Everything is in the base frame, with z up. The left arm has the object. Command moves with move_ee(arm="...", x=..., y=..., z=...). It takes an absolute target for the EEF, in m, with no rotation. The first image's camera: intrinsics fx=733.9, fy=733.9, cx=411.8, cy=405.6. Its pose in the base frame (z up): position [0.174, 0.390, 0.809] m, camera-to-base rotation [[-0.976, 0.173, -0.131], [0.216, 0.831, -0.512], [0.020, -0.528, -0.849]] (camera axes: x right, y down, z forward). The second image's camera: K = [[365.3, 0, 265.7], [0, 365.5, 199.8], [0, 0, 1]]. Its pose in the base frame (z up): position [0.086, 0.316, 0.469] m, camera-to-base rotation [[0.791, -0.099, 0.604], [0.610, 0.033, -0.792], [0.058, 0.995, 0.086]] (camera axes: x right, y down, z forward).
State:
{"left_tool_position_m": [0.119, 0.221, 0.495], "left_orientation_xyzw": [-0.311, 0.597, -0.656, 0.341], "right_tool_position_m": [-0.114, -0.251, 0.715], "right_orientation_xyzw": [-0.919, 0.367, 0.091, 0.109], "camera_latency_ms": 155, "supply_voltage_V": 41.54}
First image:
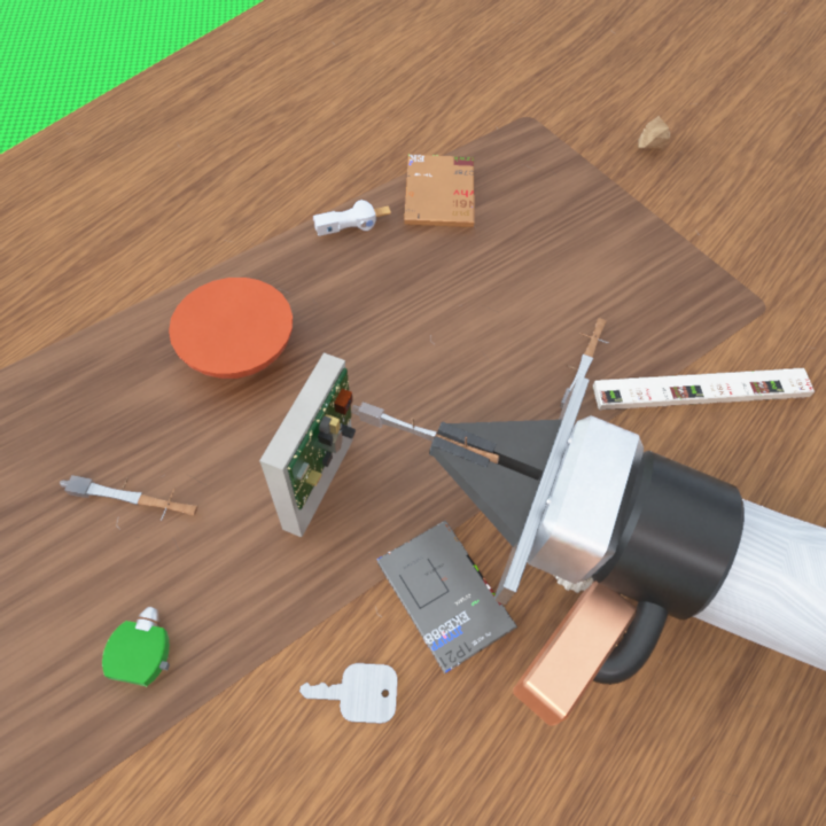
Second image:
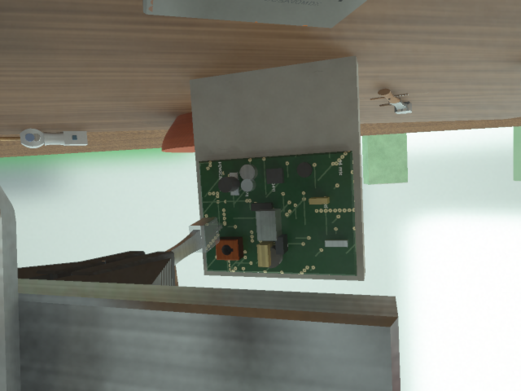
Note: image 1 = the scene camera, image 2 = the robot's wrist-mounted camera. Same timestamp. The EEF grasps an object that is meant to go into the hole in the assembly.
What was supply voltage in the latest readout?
41.54 V
